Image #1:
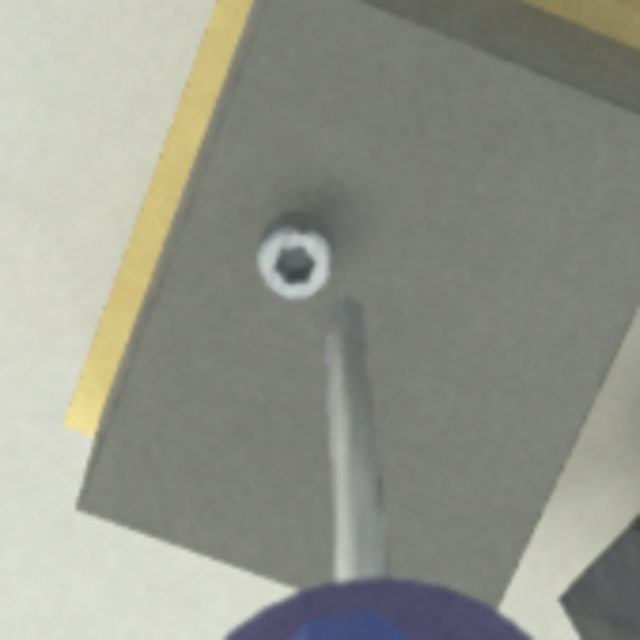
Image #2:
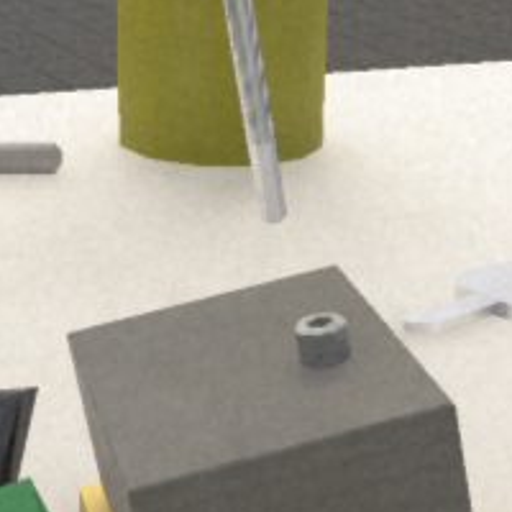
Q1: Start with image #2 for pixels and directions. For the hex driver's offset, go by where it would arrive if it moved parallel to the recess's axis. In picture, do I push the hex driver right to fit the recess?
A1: Yes

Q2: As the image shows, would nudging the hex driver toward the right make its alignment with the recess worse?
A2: No

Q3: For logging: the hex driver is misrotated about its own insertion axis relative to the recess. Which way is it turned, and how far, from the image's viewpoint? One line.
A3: counterclockwise 23 degrees

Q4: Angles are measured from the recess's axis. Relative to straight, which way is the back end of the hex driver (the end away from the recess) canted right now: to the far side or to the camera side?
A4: Camera side

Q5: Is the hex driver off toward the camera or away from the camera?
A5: toward the camera
